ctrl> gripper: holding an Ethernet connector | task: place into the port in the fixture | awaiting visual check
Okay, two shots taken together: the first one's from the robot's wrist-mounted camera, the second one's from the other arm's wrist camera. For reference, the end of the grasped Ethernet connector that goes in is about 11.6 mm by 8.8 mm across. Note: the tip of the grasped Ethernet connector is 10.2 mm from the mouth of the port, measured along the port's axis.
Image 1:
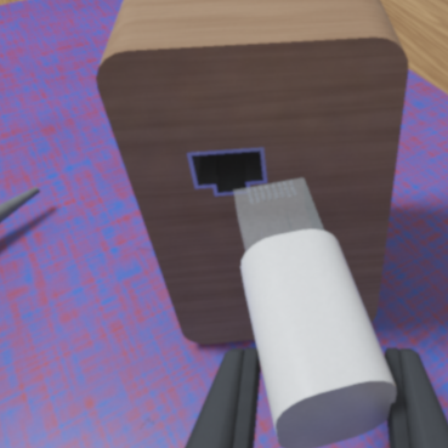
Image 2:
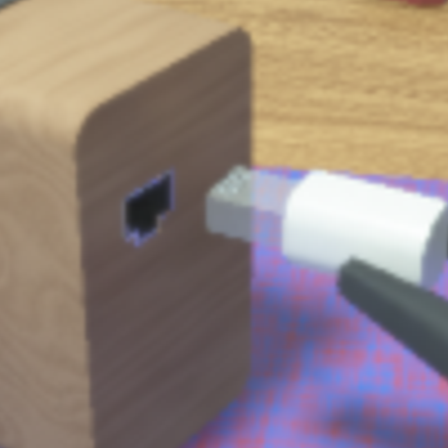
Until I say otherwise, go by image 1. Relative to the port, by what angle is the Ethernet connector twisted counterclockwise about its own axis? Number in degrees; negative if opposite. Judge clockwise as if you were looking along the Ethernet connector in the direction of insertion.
0

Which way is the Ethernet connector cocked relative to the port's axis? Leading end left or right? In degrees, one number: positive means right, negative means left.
-9

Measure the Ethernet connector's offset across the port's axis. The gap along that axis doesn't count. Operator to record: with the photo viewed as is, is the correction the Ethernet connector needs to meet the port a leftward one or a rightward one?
Leftward

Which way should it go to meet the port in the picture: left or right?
Left

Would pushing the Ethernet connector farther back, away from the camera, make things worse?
No
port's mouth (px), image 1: (228, 168)
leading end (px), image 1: (270, 197)
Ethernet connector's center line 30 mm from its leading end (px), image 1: (317, 352)
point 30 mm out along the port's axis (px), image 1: (226, 304)
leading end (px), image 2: (221, 197)
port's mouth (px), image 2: (148, 205)
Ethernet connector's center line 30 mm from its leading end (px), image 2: (385, 238)
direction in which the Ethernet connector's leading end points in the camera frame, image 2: [-0.88, -0.24, 0.40]
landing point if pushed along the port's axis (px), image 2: (173, 180)
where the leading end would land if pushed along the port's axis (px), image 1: (267, 159)

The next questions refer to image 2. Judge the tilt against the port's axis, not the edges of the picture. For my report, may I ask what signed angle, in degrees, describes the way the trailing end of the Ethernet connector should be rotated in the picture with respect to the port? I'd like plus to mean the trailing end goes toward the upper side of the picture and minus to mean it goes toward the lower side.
-5°

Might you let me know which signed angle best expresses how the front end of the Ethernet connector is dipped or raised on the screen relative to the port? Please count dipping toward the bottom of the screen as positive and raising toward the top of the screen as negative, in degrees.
+5°
